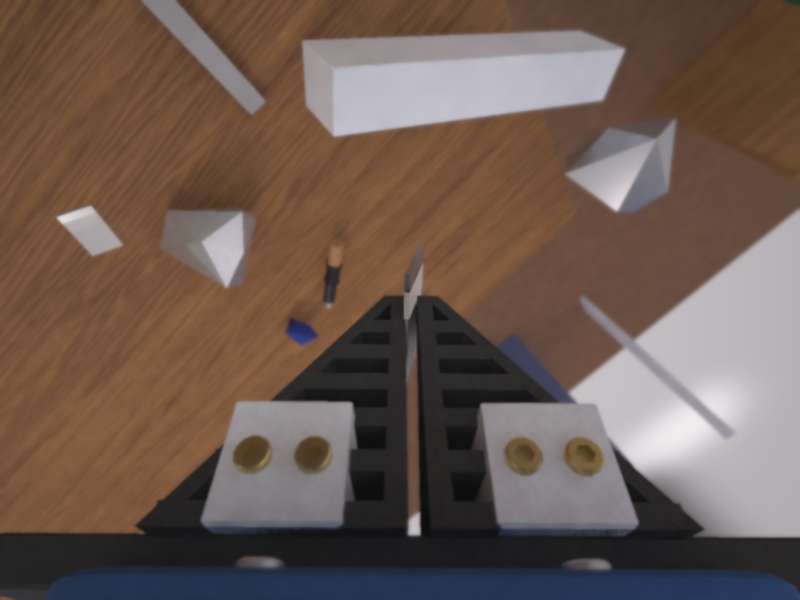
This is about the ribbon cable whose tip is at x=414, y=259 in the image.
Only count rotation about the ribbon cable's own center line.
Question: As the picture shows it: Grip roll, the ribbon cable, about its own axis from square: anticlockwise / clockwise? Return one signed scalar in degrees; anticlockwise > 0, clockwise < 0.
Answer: -12
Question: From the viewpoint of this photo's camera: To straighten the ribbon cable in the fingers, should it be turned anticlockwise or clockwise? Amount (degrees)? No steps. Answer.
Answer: anticlockwise, 12°
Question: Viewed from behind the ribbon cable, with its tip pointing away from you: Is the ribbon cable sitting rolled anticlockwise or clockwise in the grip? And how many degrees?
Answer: anticlockwise, 12°
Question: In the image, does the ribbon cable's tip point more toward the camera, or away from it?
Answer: toward
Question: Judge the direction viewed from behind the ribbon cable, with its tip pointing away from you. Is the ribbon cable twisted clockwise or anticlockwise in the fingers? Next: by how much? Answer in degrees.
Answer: anticlockwise, 12°
